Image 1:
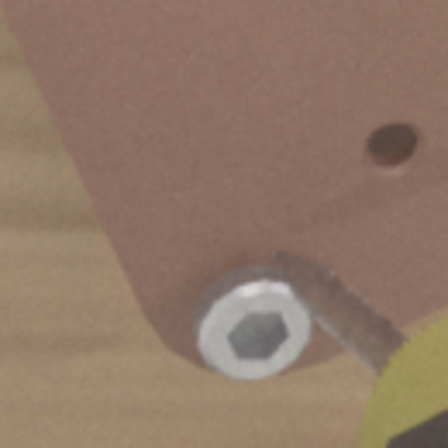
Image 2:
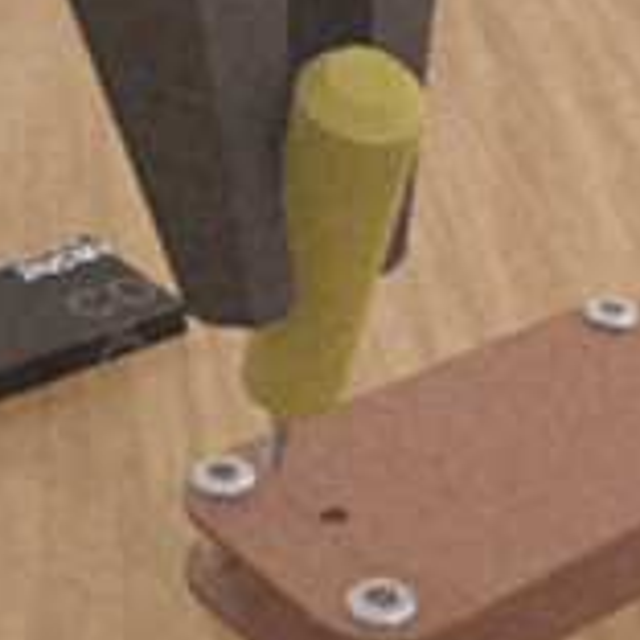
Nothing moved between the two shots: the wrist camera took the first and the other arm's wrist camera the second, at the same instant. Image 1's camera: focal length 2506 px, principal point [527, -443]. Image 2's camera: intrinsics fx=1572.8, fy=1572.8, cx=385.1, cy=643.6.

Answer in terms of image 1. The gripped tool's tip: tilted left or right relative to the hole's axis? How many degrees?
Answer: left, 20°

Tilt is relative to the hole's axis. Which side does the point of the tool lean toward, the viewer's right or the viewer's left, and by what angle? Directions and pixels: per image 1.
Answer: The viewer's left, 20°

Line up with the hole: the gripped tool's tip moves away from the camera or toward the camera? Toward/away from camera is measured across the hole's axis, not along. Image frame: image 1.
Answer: toward

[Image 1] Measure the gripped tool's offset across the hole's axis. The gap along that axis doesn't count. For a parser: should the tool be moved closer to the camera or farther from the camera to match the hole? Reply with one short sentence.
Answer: It should be moved closer to the camera.

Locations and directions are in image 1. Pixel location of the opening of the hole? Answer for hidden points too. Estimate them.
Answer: [394, 149]

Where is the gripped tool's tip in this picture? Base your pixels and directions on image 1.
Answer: [275, 252]

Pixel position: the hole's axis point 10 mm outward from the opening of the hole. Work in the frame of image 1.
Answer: [441, 253]

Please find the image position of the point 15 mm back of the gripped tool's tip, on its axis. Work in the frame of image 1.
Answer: [428, 389]

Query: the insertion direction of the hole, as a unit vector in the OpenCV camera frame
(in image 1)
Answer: [-0.30, -0.35, 0.89]

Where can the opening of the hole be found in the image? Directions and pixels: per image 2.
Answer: [333, 514]

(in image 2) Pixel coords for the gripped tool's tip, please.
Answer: [269, 475]

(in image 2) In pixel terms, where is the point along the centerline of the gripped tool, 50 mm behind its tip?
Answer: [358, 115]

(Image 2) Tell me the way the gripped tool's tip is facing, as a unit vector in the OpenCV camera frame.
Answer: [-0.21, 0.50, 0.84]

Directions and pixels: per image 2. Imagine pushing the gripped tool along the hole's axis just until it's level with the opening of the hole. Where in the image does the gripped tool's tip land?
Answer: [269, 484]

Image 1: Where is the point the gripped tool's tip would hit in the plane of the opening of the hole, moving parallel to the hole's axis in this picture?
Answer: [271, 239]
